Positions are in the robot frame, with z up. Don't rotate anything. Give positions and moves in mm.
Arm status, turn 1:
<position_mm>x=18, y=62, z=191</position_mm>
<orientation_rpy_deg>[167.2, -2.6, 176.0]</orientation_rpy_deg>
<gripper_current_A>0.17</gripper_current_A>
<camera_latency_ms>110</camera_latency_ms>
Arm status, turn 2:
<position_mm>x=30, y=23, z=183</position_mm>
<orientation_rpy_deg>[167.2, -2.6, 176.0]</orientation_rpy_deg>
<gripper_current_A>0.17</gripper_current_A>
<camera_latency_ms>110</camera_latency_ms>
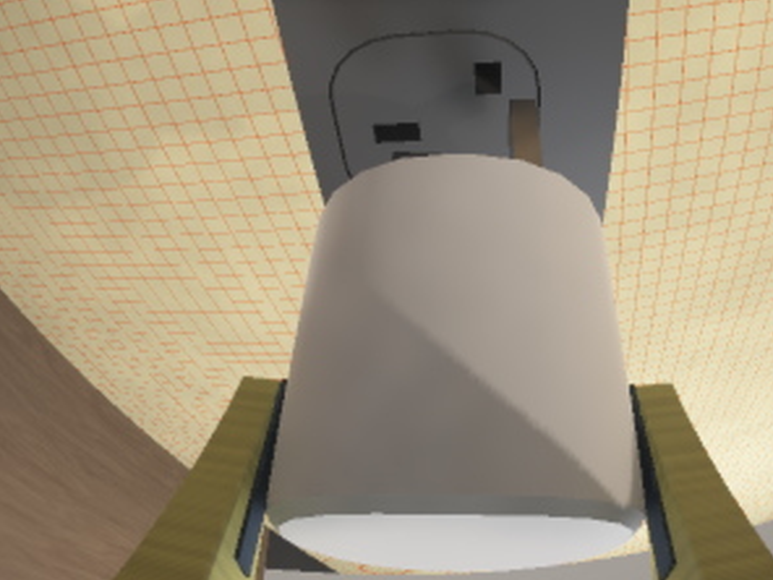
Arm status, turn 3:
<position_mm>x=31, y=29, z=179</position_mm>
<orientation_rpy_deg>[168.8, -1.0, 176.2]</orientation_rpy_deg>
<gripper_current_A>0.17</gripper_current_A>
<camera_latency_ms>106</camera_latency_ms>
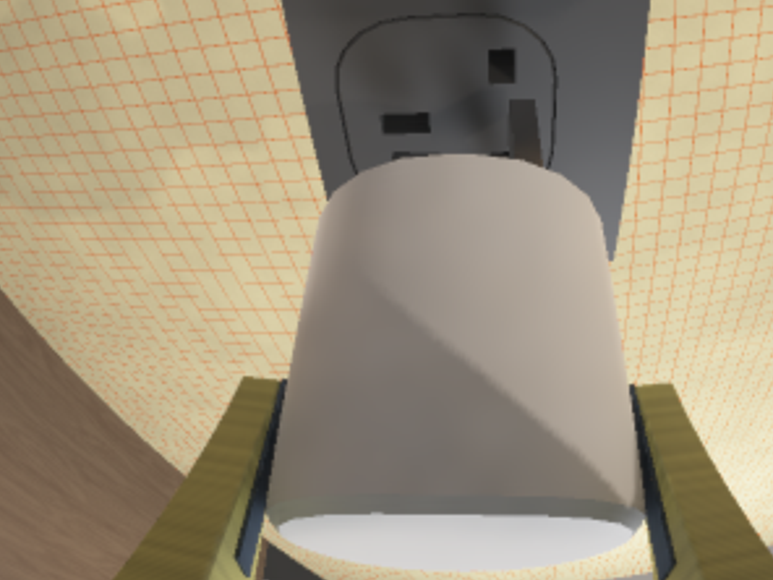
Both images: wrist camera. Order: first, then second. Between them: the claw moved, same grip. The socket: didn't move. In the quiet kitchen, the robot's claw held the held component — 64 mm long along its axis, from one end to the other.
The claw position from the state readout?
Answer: x=31, y=29, z=179

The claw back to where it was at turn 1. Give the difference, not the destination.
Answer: x=-13, y=33, z=12

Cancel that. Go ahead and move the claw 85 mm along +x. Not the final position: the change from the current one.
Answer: x=85, y=0, z=0
